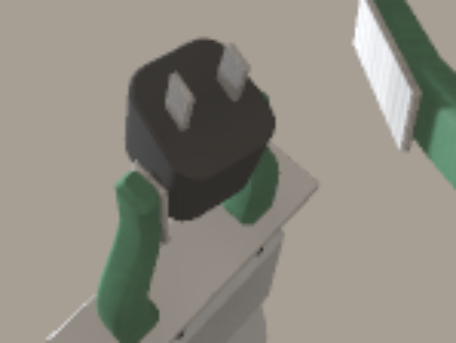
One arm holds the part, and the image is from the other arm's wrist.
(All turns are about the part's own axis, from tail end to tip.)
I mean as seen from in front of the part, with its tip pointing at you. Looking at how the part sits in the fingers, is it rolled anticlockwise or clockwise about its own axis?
clockwise

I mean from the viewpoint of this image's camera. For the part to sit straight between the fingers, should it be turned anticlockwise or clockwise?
anticlockwise

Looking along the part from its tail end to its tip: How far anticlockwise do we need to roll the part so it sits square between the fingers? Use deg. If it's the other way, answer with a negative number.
-12.0

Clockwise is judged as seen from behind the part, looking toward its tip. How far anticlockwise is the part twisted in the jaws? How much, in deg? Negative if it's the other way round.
12.0
